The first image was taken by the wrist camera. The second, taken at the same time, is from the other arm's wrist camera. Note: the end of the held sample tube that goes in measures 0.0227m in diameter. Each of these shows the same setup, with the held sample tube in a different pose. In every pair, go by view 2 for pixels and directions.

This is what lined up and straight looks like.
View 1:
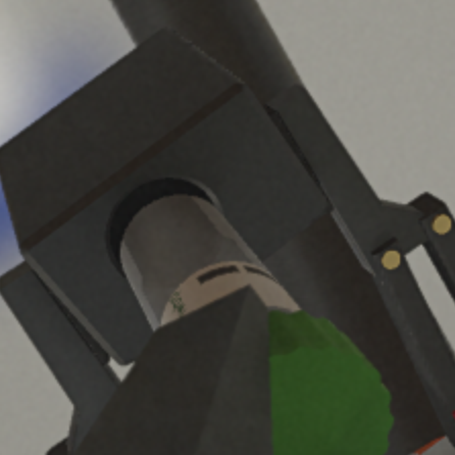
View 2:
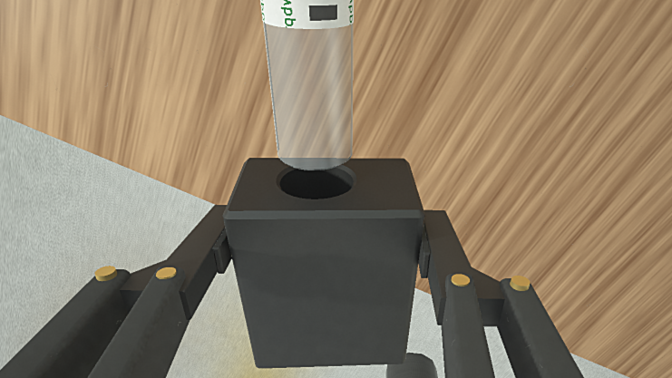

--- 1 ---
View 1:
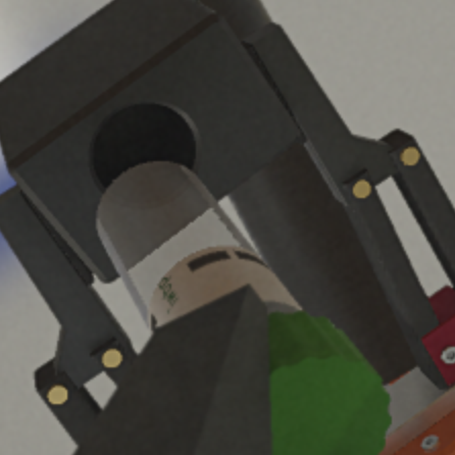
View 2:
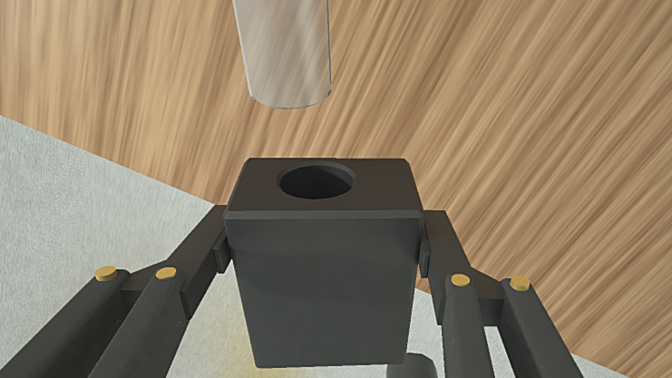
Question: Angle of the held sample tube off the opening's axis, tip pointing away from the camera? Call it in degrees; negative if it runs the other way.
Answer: 8

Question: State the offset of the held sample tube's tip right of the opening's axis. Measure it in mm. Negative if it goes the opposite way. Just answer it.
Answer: -6
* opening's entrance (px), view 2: (316, 178)
